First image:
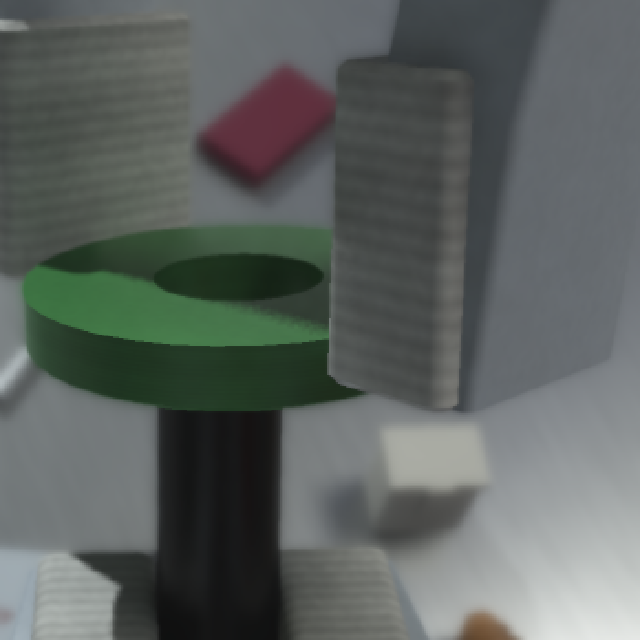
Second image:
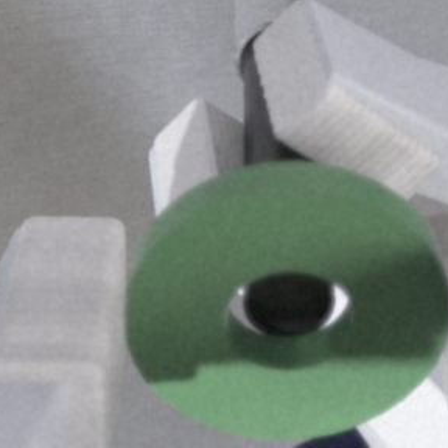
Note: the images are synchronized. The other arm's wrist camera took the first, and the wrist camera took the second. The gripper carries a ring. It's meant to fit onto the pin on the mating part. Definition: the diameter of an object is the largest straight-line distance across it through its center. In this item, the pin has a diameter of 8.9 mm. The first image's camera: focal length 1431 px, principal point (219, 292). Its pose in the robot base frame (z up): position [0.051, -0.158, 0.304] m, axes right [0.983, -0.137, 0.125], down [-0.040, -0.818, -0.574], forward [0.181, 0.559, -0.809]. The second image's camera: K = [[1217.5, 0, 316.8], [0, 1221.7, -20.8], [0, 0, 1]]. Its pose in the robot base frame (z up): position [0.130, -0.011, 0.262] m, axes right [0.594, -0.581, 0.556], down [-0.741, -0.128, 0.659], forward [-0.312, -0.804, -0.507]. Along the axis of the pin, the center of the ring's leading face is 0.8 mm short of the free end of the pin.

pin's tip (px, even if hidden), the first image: (220, 352)
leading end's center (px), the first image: (239, 334)
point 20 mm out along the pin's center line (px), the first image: (222, 59)
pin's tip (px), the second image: (289, 302)
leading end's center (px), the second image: (287, 289)
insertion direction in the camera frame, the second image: [-0.05, -0.42, 0.90]
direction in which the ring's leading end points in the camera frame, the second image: [-0.05, -0.46, 0.89]
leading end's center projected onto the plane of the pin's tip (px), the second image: (287, 284)
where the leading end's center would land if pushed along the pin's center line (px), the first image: (239, 345)
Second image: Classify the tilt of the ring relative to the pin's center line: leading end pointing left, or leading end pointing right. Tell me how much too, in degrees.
0 deg
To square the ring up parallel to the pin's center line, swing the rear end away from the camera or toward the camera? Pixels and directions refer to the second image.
toward
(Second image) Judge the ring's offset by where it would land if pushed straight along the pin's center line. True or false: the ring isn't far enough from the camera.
True
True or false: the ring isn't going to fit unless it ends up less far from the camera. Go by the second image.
False
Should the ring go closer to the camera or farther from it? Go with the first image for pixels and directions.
Closer
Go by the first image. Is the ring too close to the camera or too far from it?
Too far
